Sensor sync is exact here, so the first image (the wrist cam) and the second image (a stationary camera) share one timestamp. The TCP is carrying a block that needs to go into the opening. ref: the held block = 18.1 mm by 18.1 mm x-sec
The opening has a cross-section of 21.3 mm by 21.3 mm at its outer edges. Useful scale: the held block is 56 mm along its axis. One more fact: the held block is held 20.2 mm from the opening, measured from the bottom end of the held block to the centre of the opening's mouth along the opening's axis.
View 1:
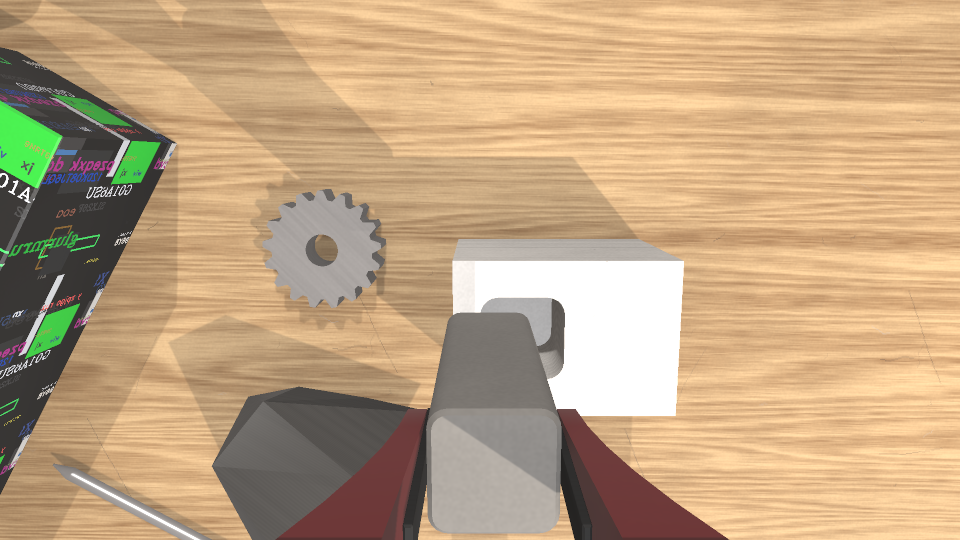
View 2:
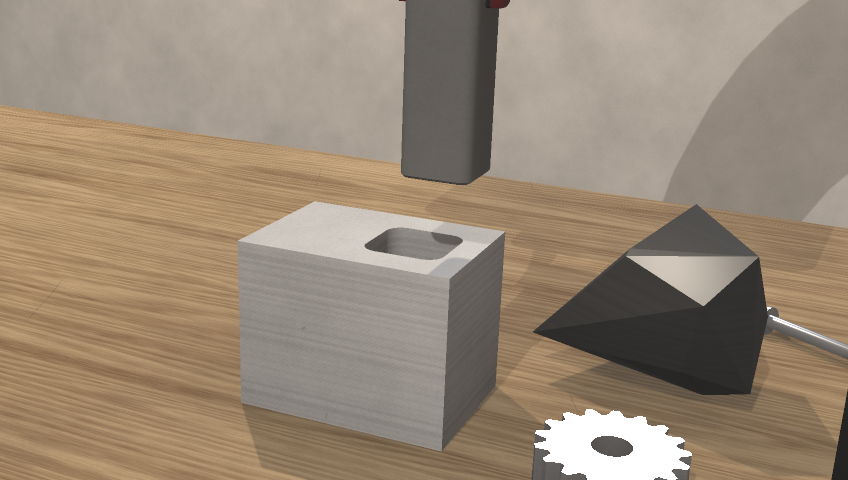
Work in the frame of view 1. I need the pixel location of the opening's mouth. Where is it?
(522, 338)
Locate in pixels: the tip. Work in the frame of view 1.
(488, 351)
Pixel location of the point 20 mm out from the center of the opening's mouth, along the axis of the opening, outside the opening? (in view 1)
(528, 363)
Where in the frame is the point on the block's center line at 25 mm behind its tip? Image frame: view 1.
(490, 391)
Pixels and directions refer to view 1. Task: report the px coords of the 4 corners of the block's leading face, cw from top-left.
(450, 315), (526, 315), (525, 387), (450, 387)
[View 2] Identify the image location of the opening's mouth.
(414, 243)
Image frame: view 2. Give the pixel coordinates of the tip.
(445, 173)
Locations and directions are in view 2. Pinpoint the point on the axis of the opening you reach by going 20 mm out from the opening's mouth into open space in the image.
(416, 167)
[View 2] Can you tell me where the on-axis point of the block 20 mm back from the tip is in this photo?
(449, 92)
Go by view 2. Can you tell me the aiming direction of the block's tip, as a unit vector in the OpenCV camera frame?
[-0.03, 0.95, 0.32]
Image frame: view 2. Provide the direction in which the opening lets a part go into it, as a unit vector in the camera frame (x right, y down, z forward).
[-0.04, 0.95, 0.31]
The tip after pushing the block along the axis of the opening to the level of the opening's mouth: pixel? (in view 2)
(442, 251)
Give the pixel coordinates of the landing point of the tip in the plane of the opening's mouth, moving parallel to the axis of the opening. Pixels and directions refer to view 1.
(487, 328)
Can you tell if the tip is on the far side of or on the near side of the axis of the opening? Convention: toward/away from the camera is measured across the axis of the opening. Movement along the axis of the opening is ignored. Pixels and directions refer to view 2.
Near side
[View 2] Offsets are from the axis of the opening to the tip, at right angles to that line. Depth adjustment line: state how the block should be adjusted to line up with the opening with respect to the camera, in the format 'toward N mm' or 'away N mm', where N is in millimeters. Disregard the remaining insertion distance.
away 6 mm
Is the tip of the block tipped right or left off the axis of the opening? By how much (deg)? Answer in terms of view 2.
0 deg
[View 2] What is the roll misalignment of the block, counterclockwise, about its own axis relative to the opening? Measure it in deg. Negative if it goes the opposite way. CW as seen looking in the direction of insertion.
0
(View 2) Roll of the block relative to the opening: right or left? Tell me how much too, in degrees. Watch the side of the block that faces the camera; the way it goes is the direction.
0 deg
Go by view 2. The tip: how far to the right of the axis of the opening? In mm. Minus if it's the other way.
7
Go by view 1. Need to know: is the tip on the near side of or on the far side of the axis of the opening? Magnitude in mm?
4 mm to the near side
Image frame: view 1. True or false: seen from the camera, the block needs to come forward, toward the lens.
False
